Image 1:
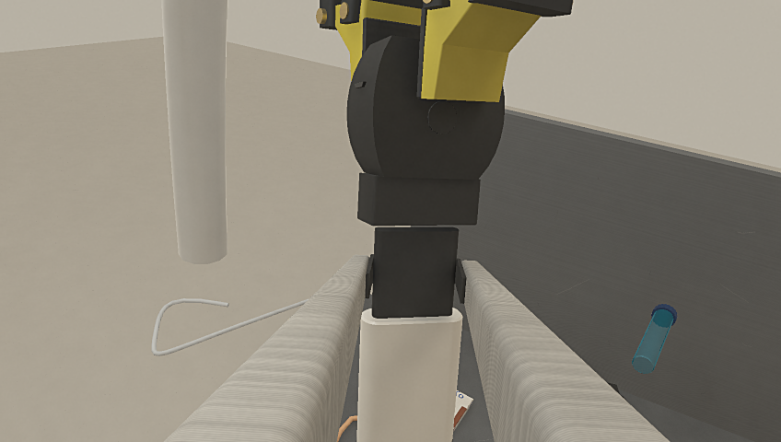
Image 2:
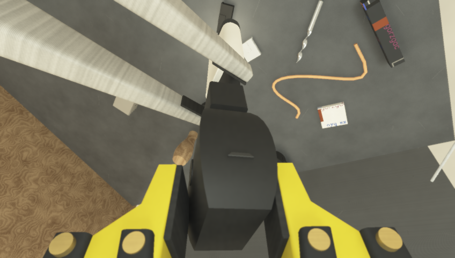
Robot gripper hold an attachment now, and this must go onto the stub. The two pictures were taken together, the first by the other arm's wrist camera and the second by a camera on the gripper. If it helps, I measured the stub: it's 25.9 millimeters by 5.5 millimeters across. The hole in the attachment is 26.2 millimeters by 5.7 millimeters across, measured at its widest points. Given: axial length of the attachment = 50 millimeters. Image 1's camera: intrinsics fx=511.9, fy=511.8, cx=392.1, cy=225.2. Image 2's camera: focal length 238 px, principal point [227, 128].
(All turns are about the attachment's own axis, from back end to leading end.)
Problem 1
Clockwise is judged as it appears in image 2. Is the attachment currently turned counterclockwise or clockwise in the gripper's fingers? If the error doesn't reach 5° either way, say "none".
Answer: clockwise
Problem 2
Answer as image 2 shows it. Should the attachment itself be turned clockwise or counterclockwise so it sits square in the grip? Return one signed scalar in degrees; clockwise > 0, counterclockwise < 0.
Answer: -13
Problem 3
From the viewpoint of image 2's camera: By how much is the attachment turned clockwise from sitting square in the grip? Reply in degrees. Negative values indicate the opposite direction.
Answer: 13
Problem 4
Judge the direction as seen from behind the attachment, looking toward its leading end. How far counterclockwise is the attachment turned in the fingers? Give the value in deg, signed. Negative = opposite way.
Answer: -13
